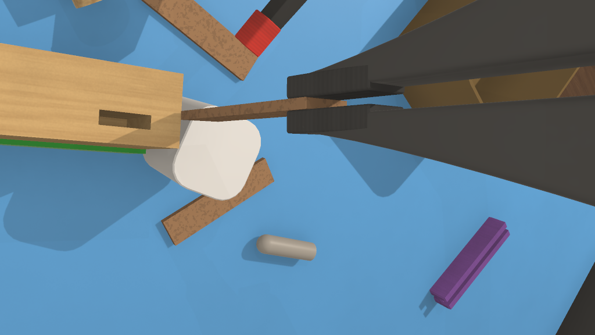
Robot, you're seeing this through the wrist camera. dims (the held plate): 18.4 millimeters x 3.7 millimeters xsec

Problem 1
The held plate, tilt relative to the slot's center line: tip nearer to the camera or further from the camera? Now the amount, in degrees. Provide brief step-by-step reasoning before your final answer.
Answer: Tip at (199, 116)
50 mm back along its center line: (272, 109)
If it were straight, that would be at (261, 108)
The difference has a component of 11.1 px further from the camera
At about 2.37 px/mm, that's 11.1 / 2.37 = 4.7 mm
Its tail end leans asin(4.7 / 50) = 5° that way, so its tip points nearer to the camera
=> Nearer, 5°
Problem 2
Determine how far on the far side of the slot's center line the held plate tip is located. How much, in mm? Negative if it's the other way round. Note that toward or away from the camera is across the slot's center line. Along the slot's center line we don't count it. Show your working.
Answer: Tip at (199, 116), slot at (125, 119)
Gap along the axis ≈ 1.0 mm
Pushed straight in, it lands at (198, 116)
Its miss has a component of 72.6 px further from the camera
Scale that way ≈ 2.3 px/mm
Offset = 72.6 / 2.3 = 31.6 mm
=> 31.6
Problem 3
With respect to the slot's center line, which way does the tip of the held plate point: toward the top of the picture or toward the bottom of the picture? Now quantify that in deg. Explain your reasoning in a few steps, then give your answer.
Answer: Tip at (199, 116)
50 mm back along its center line: (272, 109)
If it were straight, that would be at (261, 108)
The difference has a component of 2.8 px toward the bottom of the picture
At about 2.83 px/mm, that's 2.8 / 2.83 = 1.0 mm
Its tail end leans asin(1.0 / 50) = 1° that way, so its tip points toward the top of the picture
=> Up, 1°
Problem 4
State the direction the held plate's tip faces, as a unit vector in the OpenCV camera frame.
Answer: [-0.66, -0.03, 0.75]
